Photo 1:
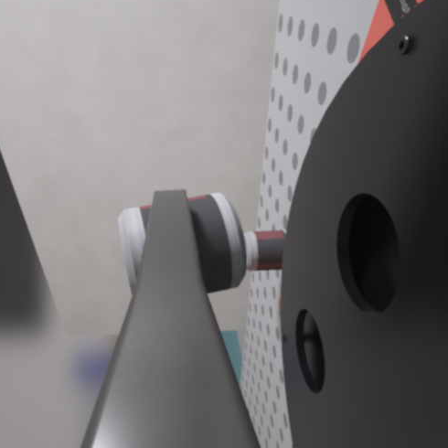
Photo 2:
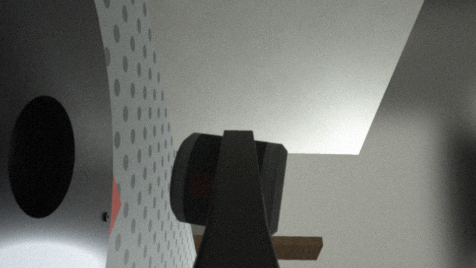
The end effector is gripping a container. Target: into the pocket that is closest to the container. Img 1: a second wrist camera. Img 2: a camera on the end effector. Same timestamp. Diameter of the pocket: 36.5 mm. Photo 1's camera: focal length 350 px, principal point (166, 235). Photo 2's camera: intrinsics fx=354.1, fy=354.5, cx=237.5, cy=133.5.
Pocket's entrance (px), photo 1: (363, 253)
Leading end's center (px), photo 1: (232, 238)
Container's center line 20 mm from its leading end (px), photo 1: (165, 251)
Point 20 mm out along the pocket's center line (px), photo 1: (296, 256)
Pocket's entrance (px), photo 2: (47, 156)
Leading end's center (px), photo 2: (183, 175)
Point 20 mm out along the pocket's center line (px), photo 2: (113, 157)
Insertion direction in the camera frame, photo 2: [-1.00, -0.02, 0.00]
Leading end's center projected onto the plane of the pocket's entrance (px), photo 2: (56, 173)
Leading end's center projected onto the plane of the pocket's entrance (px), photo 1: (371, 232)
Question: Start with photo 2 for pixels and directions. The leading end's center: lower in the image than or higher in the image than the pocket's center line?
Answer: Lower
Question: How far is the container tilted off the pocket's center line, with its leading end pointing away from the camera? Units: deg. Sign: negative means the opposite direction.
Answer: 8.0
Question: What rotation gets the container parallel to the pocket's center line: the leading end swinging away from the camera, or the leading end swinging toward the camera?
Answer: Toward
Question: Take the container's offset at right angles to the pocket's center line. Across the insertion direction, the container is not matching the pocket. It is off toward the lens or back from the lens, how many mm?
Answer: Back from the lens, 6.3 mm.
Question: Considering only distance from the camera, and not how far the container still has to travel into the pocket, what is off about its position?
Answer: It is too far from the camera
